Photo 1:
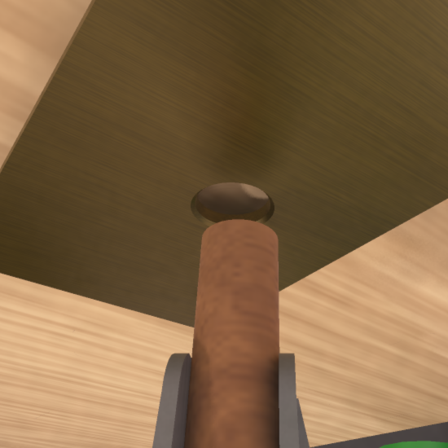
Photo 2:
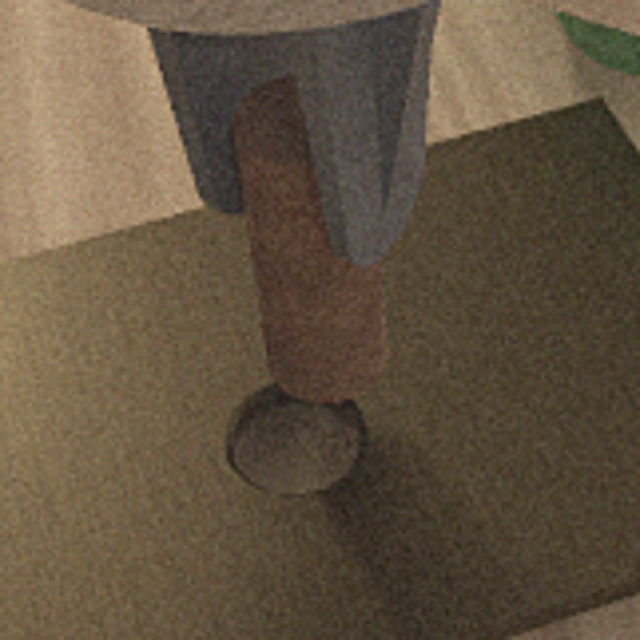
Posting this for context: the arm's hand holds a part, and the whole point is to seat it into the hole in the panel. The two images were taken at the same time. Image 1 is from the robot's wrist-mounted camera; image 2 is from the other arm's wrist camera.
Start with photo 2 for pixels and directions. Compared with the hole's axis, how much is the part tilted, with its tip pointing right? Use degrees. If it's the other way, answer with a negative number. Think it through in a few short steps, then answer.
Tip at [326, 356]
30 mm back along its center line: [311, 210]
If it were straight, that would be at [312, 211]
The difference has a component of 1.0 px left
At about 7.5 px/mm, that's 1.0 / 7.5 = 0.1 mm
Its back end leans asin(0.1 / 30) = 0° that way
=> 0
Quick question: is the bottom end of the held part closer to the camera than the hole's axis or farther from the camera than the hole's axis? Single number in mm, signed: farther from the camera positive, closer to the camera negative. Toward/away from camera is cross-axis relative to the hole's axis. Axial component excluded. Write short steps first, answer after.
Photo 2: tip at [326, 356], hole at [295, 435]
Photo 1: tip at [239, 240], hole at [232, 208]
Let g be the gap along the axis, d the offset away from photo 2's camera, and s the offset to the right in photo 2
s ≈ 5.8 mm
In photo 2 it looks 10.8 mm out along the axis: 0.61 g + 0.79 d - 0.01 s = 10.8
In photo 1 it looks 7.4 mm out along the axis: 0.82 g - 0.42 d - 0.39 s = 7.4
Solving: g = 13.5 mm, d = 3.3 mm
=> 3.3
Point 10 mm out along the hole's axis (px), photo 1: [231, 241]
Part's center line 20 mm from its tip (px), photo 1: [237, 322]
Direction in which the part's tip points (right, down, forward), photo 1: [0.03, -0.81, 0.58]
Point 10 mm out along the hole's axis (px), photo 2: [290, 393]
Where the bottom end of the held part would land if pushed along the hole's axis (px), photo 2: [332, 413]
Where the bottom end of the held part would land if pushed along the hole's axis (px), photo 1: [241, 193]
